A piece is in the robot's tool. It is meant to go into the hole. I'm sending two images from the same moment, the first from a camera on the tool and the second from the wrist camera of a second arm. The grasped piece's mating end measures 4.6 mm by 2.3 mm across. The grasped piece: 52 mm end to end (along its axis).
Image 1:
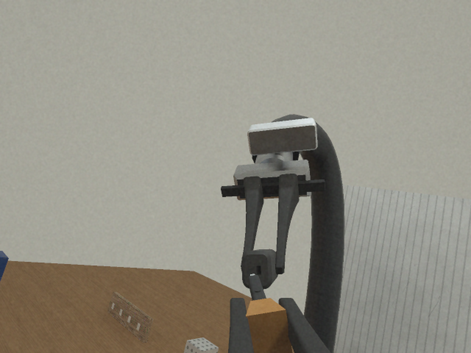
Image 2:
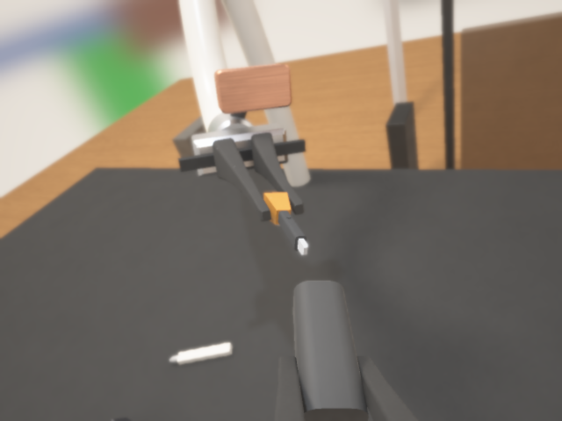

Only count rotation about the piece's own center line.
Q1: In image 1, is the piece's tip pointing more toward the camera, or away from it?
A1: away
